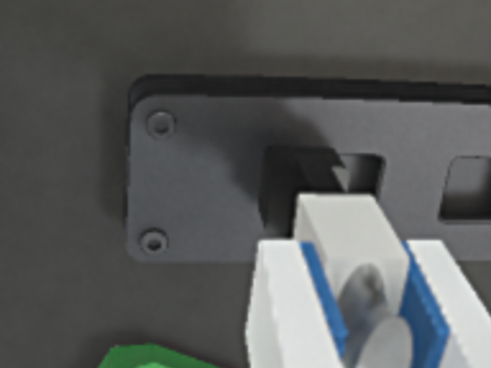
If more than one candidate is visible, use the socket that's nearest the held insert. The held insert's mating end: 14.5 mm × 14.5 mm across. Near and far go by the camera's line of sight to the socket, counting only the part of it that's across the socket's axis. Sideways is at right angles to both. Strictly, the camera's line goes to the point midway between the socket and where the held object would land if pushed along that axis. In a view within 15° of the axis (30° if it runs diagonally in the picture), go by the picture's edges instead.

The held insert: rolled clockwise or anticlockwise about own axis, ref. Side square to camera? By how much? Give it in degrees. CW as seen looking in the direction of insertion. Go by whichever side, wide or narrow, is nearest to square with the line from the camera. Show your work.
Across its leading end, its midline runs from [261, 179] to [330, 180]
Square to the camera, that would run from [264, 194] to [328, 164]
So it's rolled about 29° clockwise
Answer: 29 degrees clockwise

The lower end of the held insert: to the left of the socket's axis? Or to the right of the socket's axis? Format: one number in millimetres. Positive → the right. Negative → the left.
-7.5

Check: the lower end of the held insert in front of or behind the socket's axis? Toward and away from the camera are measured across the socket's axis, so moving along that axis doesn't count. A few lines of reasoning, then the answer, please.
Leading end at [296, 179], socket at [342, 189]
Gap along the axis ≈ 1.0 mm
Pushed straight in, it lands at [295, 177]
Its miss has a component of 30.8 px toward the viewer
Scale that way ≈ 4.25 px/mm
Offset = 30.8 / 4.25 = 7.2 mm
Answer: in front

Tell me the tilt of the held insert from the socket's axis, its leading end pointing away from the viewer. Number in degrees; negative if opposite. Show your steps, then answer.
If it were straight, the held insert would be seen about 33° from end-on
It's seen about 28° from end-on
Its tail end leans 33 - 28 = 5° toward the viewer, so its leading end points away from the viewer
Answer: 5

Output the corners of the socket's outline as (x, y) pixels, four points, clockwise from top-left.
[312, 155], [384, 157], [371, 221], [301, 220]

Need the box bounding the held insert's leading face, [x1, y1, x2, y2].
[258, 145, 335, 212]

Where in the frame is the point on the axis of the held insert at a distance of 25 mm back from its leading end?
[325, 241]

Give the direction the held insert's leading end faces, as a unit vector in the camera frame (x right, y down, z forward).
[0.03, -0.47, 0.88]

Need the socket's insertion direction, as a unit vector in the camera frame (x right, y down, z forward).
[0.00, -0.56, 0.83]

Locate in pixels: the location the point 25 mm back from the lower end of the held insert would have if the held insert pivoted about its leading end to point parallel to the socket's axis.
[326, 254]

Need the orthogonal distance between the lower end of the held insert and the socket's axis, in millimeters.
10.4

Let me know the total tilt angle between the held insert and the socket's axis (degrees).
6
